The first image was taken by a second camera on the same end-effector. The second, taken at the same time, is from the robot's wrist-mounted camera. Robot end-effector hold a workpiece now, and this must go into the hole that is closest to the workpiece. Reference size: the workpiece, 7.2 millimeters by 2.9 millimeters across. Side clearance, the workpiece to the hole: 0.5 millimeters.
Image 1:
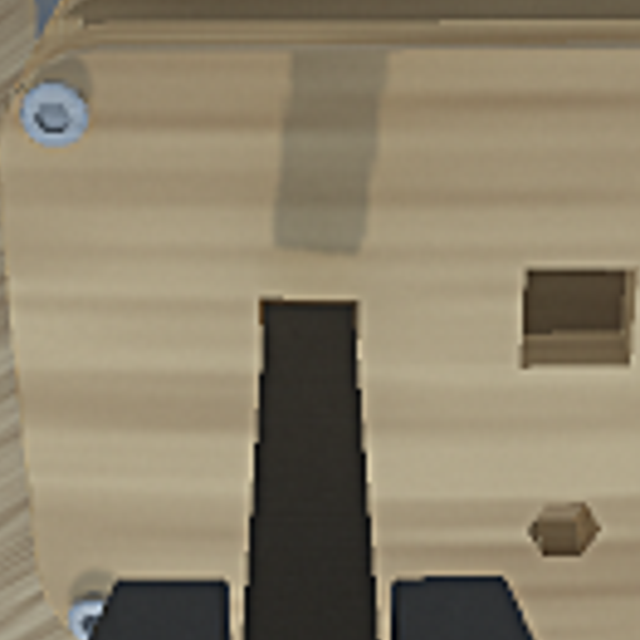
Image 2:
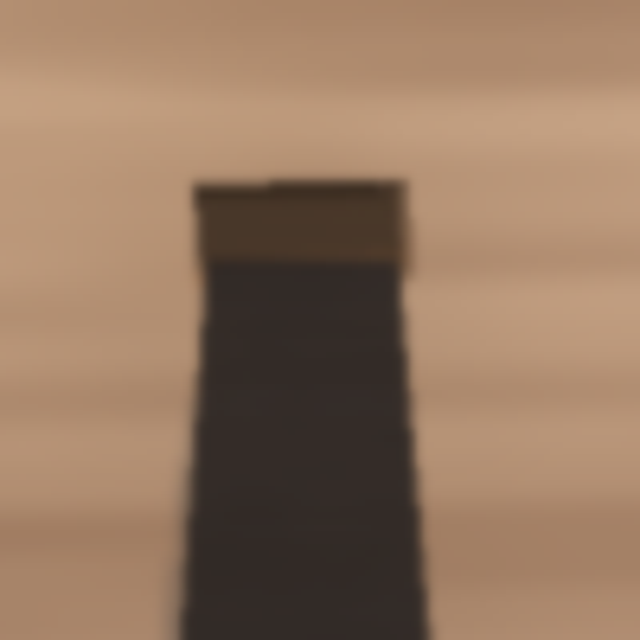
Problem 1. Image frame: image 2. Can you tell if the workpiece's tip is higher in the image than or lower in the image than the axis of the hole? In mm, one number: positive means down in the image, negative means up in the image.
+1.6
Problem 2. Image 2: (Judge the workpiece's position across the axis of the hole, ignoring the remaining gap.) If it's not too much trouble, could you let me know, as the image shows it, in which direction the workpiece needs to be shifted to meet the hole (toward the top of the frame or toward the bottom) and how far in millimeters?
Toward the top of the frame, 1.6 mm
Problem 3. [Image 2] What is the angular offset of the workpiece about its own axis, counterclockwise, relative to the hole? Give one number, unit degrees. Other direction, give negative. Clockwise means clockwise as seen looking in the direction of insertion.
0
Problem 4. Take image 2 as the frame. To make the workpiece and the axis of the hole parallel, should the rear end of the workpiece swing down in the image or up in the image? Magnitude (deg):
Up, 9 degrees
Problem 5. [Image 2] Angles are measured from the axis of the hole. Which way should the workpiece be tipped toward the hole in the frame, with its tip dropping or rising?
dropping
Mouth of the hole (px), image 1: (309, 320)
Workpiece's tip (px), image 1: (309, 320)
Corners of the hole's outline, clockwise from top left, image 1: (259, 298), (358, 299), (358, 340), (260, 340)
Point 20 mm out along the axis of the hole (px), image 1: (299, 450)
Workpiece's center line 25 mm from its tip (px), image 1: (309, 447)
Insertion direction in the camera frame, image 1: [0.05, -0.29, 0.96]
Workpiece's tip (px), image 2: (302, 292)
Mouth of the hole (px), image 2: (302, 232)
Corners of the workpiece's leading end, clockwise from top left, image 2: (204, 255), (400, 254), (400, 330), (205, 331)
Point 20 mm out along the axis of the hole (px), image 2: (327, 354)
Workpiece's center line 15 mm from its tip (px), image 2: (303, 456)
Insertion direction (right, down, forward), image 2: [-0.03, 0.00, 1.00]
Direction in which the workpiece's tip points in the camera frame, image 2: [0.01, -0.15, 0.99]
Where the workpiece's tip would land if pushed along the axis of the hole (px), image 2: (299, 275)
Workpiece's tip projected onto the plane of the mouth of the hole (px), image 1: (310, 302)
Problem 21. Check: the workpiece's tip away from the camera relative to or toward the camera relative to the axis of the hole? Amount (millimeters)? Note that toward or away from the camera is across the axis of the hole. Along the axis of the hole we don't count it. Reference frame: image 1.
Toward, 1.6 mm
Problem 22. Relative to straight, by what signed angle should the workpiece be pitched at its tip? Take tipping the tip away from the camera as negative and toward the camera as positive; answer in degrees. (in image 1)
+9°
